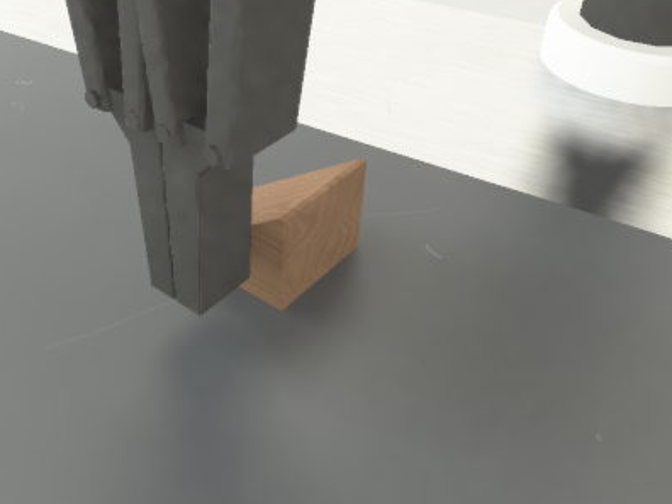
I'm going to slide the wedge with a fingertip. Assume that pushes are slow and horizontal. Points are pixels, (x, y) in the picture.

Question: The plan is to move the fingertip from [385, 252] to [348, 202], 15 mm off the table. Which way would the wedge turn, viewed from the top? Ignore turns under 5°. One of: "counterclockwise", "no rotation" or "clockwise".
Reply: counterclockwise
